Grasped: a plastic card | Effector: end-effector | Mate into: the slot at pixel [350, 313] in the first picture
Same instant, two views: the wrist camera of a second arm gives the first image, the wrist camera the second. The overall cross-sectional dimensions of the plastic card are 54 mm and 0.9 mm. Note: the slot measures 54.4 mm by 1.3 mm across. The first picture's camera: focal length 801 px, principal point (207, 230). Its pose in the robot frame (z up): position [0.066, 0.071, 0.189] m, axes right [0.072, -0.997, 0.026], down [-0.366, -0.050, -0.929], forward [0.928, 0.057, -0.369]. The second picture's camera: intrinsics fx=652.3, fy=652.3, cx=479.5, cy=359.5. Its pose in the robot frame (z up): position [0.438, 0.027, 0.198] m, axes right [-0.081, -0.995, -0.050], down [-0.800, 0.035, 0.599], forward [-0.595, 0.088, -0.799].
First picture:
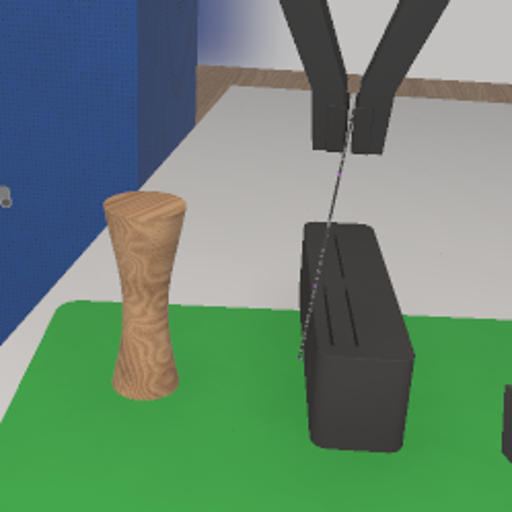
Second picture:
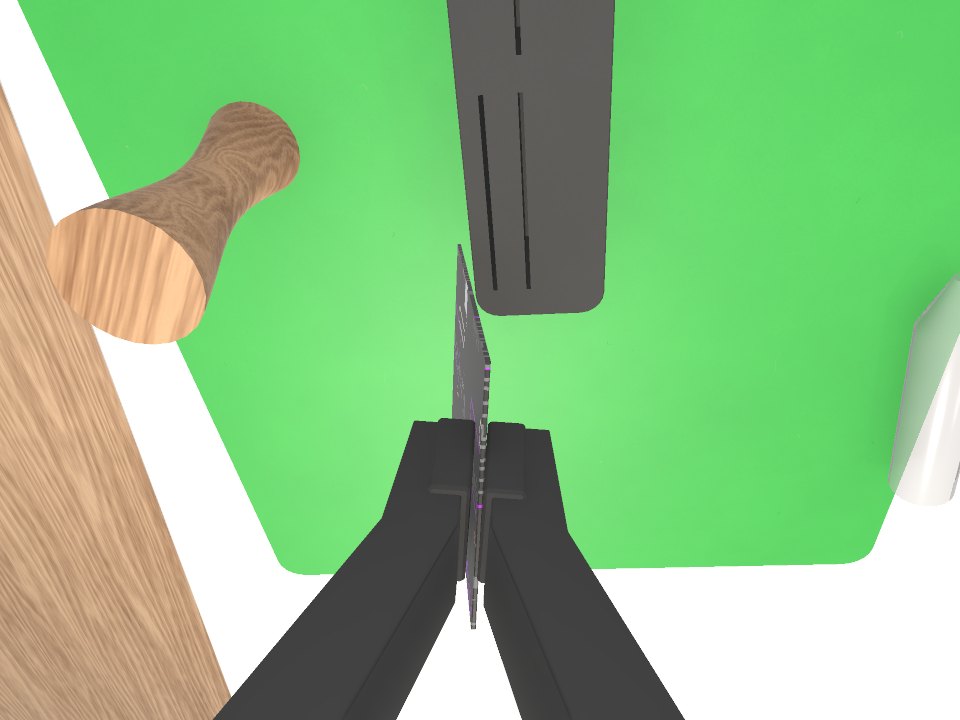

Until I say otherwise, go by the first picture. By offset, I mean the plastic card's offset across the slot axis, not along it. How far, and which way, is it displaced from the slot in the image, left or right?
17.4 mm left
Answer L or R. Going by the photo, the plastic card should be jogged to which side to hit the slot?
R
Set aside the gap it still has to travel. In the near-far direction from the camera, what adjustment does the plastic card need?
Move it farther from the camera.
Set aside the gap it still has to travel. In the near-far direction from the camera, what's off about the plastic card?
It's too near the camera.
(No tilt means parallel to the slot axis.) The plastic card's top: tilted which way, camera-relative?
Away from the camera.
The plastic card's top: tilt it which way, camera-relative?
Toward the camera.
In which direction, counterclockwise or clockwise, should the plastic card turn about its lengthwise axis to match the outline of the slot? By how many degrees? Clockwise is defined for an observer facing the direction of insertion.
counterclockwise, 8 degrees
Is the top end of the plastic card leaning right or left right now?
Right
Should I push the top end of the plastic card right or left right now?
Left
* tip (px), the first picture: (303, 340)
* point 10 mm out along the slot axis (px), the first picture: (352, 292)
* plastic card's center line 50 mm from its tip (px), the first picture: (332, 209)
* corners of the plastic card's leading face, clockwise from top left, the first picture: (306, 324), (308, 325), (300, 358), (298, 358)
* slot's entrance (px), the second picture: (524, 199)
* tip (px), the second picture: (456, 335)
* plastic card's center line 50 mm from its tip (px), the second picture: (466, 412)
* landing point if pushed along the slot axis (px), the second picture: (457, 322)
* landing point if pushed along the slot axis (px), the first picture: (302, 357)
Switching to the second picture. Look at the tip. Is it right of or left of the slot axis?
left
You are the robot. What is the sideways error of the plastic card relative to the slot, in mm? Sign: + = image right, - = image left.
-16.0 mm
